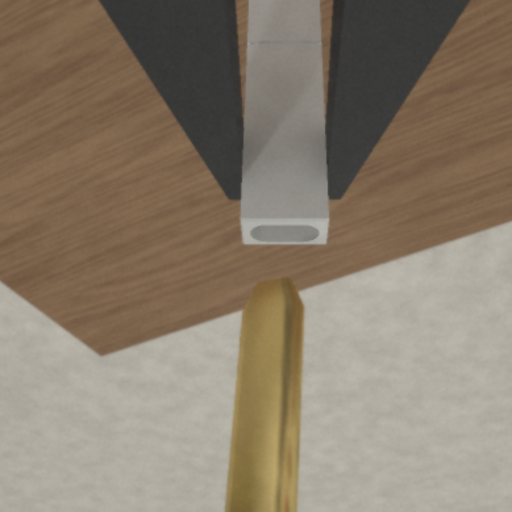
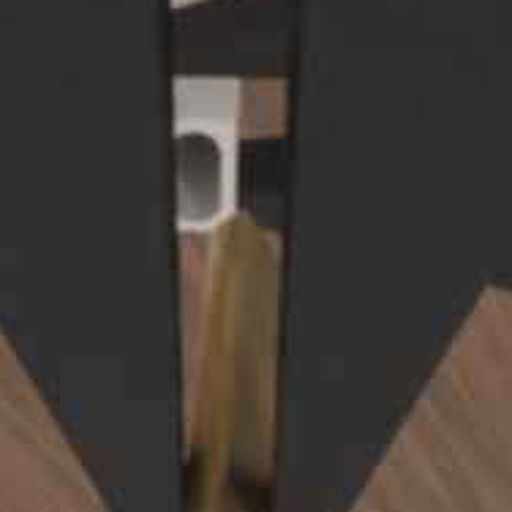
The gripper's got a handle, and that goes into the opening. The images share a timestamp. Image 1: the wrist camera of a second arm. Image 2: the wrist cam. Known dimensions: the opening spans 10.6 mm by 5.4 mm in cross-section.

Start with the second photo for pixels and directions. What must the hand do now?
Swing the handle's rear end 3° to the far side, pivoting on its leading end. Twist it 32° clockwise, as seen from its rear end. Shift the handle 6 mm left and 2 mm to the far side. Then slide it straight in.
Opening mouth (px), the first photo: [284, 233]
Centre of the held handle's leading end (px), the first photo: [274, 283]
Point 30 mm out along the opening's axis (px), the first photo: [285, 438]
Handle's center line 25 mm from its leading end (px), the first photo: [262, 479]
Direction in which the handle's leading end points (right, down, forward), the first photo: [0.06, -0.86, 0.51]
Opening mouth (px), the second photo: [195, 178]
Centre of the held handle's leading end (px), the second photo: [249, 235]
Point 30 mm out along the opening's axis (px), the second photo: [181, 382]
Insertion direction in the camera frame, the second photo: [0.02, -0.79, 0.61]
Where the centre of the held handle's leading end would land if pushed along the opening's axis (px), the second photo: [251, 167]
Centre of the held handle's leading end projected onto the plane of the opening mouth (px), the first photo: [275, 215]
